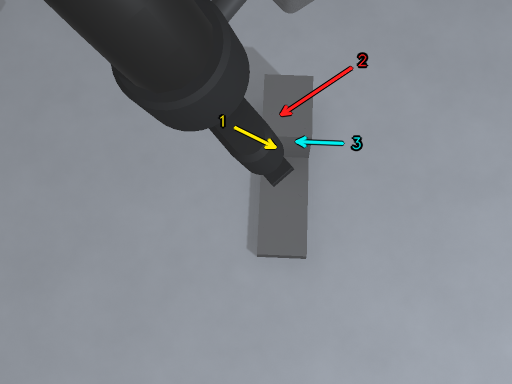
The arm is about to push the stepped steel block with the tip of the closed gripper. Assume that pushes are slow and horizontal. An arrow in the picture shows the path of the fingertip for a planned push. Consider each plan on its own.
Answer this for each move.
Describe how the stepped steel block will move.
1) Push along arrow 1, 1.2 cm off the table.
It slides, and turns counterclockwise by about 25° (seen from above).
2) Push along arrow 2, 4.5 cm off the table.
It slides, and turns counterclockwise by about 20° (seen from above).
